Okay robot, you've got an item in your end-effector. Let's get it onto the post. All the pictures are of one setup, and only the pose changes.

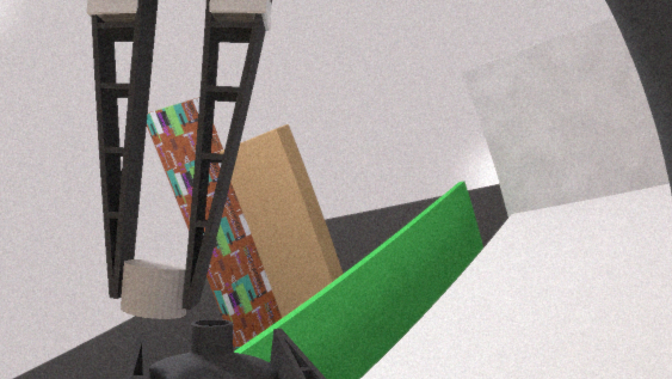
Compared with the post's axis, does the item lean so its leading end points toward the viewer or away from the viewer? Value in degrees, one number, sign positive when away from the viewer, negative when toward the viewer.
3
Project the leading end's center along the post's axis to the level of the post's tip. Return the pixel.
(153, 327)

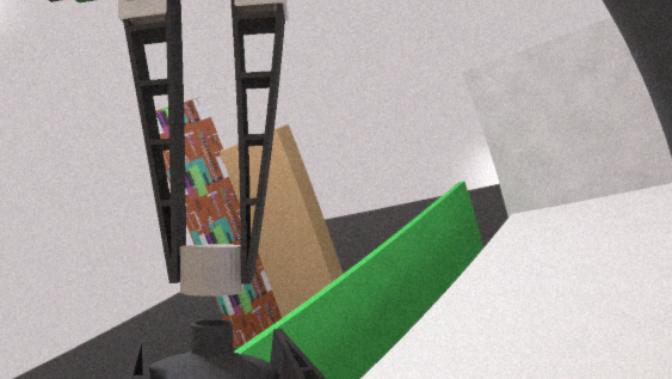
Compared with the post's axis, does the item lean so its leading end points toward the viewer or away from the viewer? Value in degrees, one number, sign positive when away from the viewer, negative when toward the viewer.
0
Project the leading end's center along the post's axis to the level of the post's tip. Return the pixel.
(212, 322)

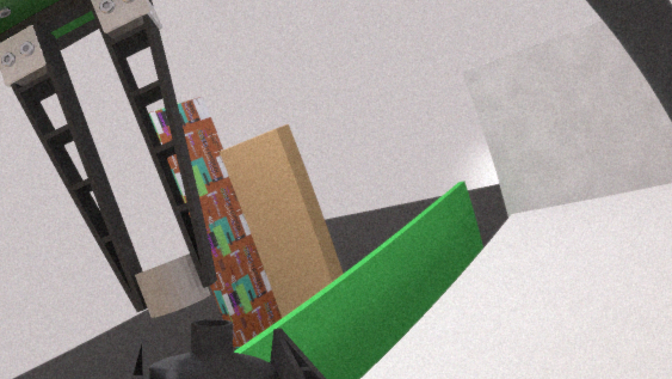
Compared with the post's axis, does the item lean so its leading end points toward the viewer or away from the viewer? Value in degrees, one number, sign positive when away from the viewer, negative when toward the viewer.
-3
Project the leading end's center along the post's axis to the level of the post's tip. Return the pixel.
(181, 323)

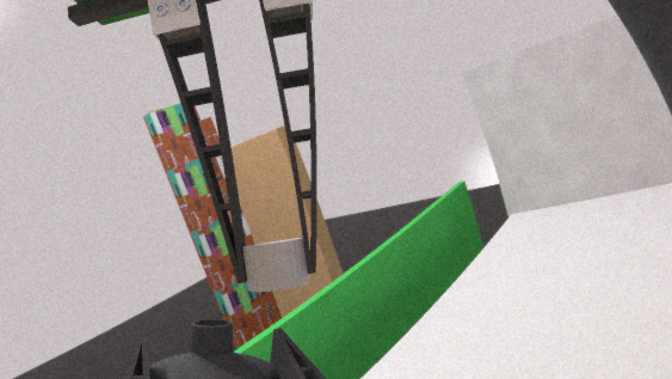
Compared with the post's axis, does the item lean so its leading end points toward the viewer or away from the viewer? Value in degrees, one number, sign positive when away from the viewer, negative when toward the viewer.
-1
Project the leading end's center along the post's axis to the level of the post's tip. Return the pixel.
(278, 318)

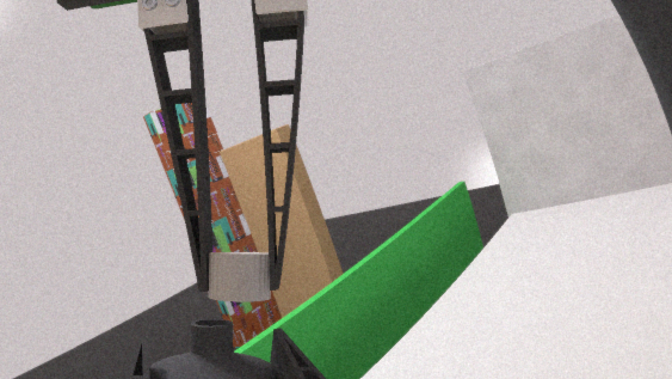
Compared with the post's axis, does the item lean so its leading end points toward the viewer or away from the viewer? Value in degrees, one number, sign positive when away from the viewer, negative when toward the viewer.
-1
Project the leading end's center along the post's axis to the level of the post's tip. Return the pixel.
(239, 320)

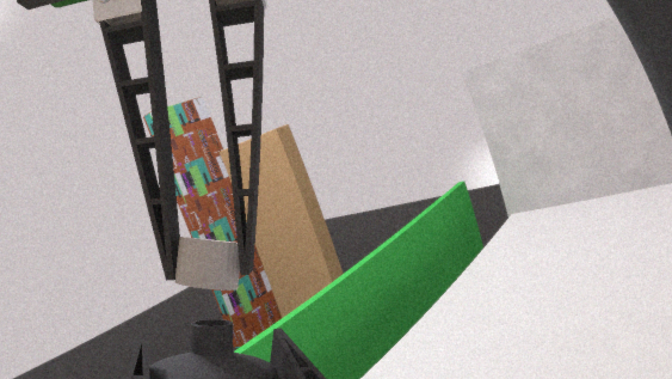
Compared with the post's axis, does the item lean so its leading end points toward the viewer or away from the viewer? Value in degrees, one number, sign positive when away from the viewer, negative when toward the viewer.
-1
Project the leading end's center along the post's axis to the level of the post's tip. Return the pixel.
(206, 322)

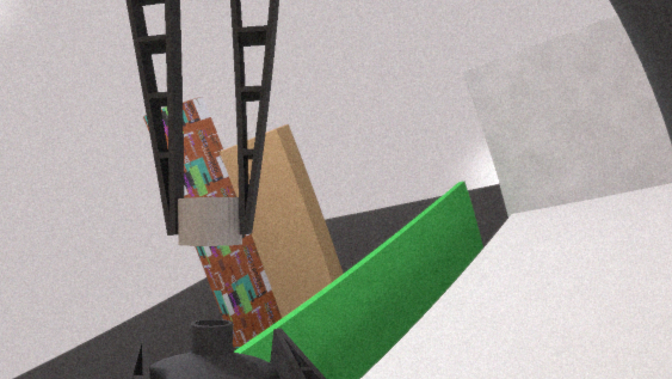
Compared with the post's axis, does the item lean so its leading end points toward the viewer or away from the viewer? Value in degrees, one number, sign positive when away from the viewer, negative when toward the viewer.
0
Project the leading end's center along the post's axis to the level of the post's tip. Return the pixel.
(210, 322)
